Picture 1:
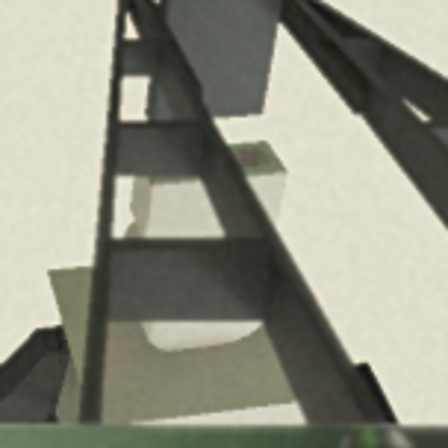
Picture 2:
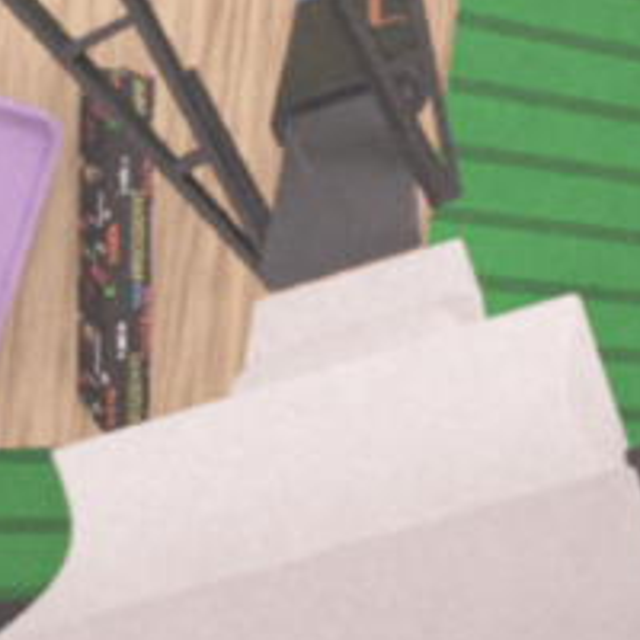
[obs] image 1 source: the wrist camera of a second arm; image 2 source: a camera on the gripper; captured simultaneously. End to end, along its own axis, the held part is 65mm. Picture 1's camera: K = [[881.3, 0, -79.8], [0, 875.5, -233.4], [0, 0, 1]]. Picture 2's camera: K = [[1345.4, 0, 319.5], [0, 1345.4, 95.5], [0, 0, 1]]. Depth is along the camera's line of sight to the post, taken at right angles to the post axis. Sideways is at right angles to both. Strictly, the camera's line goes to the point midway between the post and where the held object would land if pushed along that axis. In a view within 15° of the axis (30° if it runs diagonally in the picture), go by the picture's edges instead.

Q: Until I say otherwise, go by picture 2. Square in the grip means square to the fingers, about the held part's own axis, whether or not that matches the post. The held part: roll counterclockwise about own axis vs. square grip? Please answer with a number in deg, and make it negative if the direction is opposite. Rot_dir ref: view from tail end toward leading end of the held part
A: 0.0
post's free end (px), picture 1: [204, 112]
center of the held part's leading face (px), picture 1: [211, 161]
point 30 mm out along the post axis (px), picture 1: [184, 247]
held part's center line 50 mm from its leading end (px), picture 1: [177, 360]
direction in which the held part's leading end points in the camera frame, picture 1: [0.02, -0.94, -0.35]
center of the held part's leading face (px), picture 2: [366, 298]
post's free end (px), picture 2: [340, 259]
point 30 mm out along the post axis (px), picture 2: [333, 383]
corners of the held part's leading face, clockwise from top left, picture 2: [253, 301], [460, 237], [481, 296], [276, 358]
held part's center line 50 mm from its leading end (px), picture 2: [369, 596]
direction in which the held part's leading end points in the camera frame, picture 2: [0.03, -0.32, 0.95]
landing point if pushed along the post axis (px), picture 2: [367, 256]
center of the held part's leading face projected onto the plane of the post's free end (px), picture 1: [220, 107]
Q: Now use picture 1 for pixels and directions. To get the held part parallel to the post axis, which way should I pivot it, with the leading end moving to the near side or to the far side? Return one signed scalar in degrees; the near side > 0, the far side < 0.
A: -1.2
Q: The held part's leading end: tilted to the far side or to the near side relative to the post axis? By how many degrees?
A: near side, 1.2°
